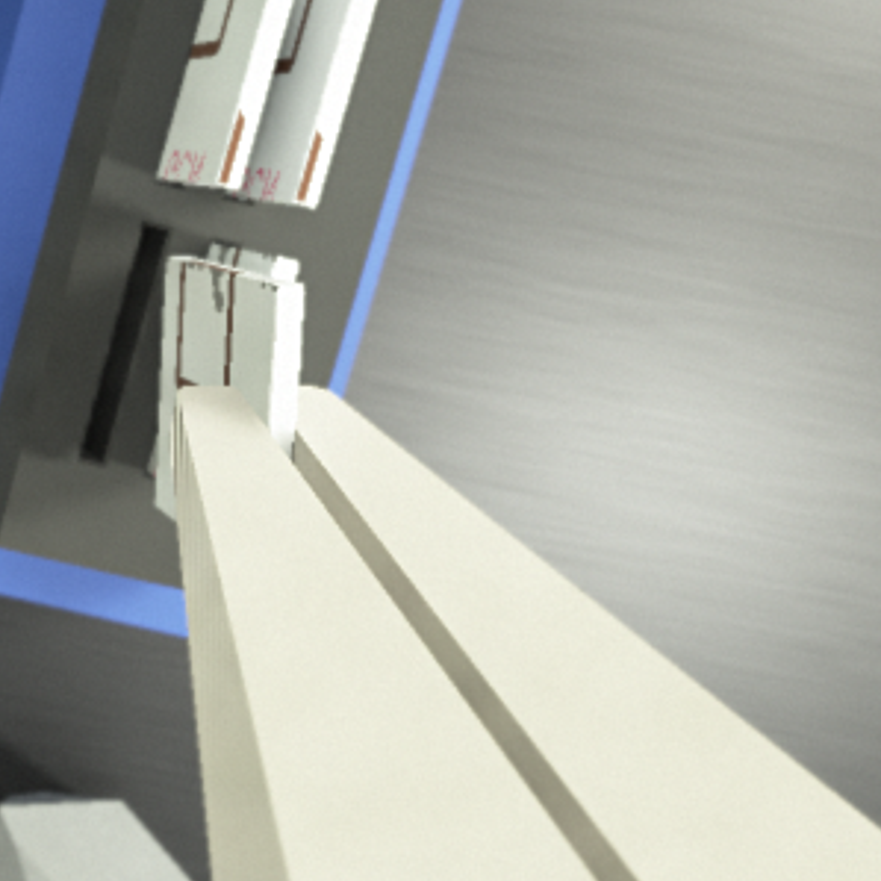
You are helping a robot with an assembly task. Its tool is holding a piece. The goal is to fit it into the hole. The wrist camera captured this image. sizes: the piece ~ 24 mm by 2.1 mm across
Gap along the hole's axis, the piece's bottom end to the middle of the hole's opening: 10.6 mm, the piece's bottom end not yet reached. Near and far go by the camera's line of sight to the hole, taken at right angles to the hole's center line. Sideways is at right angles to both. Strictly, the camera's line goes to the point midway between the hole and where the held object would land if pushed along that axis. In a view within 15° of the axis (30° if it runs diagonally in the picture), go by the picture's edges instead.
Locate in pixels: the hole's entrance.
(124, 345)
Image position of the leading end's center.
(171, 381)
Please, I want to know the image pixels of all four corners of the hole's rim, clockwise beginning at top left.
(144, 224), (169, 230), (104, 464), (80, 458)
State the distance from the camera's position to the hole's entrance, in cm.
18.8 cm
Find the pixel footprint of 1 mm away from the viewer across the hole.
9.7
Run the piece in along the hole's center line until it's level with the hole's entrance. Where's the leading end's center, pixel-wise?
(143, 367)
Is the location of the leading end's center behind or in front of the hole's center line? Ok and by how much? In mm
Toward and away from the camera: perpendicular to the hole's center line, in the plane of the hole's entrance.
Behind, 3 mm
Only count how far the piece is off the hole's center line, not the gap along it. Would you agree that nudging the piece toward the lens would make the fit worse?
No
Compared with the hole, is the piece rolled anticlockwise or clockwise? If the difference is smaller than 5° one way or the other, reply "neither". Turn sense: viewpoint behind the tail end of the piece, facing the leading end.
Anticlockwise
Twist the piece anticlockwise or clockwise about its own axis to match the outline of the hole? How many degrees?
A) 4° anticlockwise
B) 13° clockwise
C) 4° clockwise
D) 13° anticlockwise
B
